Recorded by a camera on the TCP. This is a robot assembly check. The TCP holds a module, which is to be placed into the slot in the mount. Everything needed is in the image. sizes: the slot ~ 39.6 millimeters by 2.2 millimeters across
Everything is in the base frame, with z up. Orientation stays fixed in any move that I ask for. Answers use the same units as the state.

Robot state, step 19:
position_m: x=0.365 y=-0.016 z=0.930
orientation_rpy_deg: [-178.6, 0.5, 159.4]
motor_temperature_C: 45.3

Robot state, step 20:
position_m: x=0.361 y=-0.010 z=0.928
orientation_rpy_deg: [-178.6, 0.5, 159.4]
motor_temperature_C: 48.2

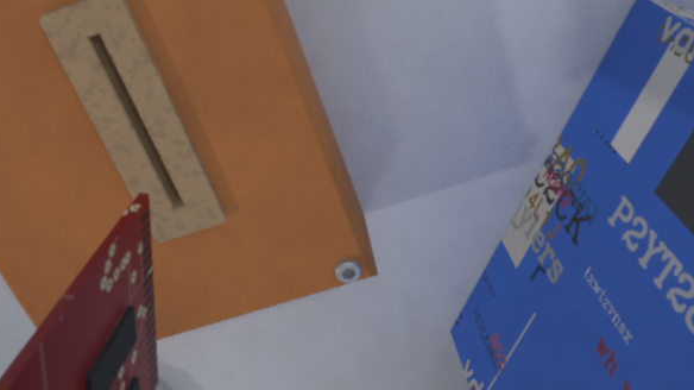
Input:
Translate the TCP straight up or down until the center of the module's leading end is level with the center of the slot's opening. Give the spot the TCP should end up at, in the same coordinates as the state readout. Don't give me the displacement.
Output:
x=0.361 y=-0.010 z=0.904
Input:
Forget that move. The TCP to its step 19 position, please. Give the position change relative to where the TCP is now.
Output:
x=0.004 y=-0.006 z=0.002
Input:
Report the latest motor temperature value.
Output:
48.2 C
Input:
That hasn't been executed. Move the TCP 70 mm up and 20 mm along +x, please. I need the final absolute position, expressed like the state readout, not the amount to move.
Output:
x=0.381 y=-0.010 z=0.998
